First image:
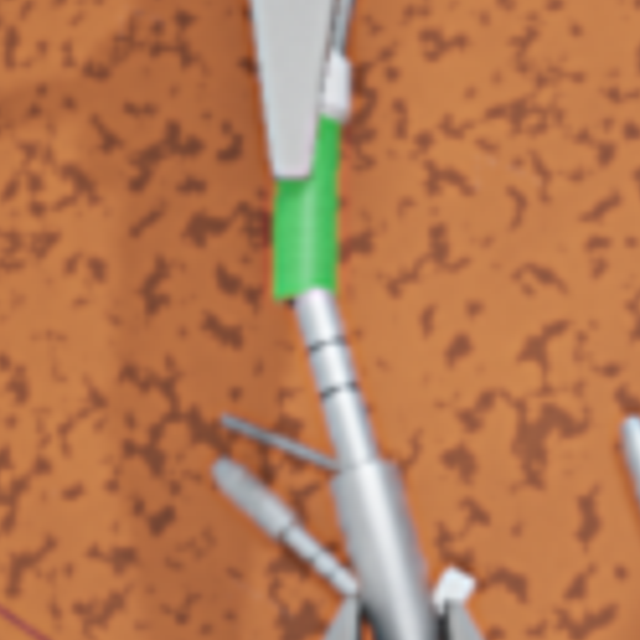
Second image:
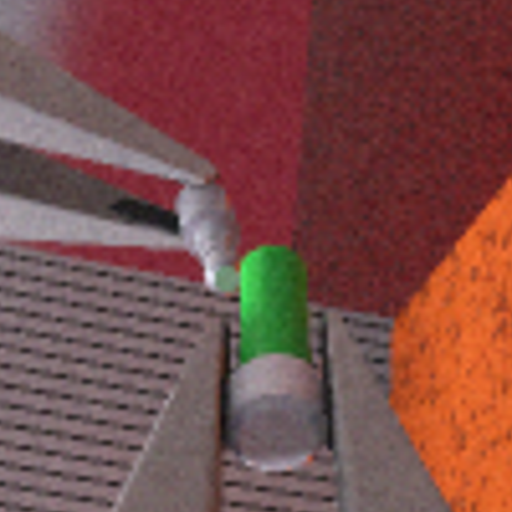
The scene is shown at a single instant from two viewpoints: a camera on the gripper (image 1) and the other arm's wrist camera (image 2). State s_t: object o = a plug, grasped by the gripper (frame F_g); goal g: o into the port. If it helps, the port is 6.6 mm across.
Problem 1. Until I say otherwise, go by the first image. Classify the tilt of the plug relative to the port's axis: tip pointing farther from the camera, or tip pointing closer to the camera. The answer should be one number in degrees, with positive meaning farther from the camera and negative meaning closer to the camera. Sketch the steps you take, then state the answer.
If it were straight, the plug would be seen about 75° from end-on
It's seen about 68° from end-on
Its tail end leans 75 - 68 = 7° closer to the camera, so its tip points farther from the camera
=> 7
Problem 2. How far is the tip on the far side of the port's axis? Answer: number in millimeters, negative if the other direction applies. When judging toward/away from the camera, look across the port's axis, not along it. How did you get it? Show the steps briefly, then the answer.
The first image: tip at (312, 294), port at (305, 302)
The second image: tip at (226, 279), port at (273, 272)
Let g be the gap along the axis, d the offset away from the first image's camera, and s the offset to the right in the first image
s ≈ 1.1 mm
In the first image it looks -1.2 mm out along the axis: 0.97 g + 0.26 d = -1.2
In the second image it looks -7.6 mm across the axis (right is positive): 1.0 d + 0.07 s = -7.6
Solving: g = 0.8 mm, d = -7.7 mm
=> -7.7
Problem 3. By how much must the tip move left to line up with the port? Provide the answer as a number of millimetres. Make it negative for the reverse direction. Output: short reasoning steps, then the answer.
Tip at (312, 294), port at (305, 302)
Gap along the axis ≈ 0.8 mm
Pushed straight in, it lands at (312, 289)
Its miss has a component of 7.0 px right
Scale that way ≈ 6.31 px/mm
Offset = 7.0 / 6.31 = 1.1 mm
=> 1.1
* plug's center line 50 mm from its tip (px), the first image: (398, 602)
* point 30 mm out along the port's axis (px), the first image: (303, 486)
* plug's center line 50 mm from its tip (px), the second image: (204, 210)
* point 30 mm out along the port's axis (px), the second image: (271, 185)
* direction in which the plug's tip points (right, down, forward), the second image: [0.13, 0.24, -0.96]
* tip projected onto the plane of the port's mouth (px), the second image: (226, 281)
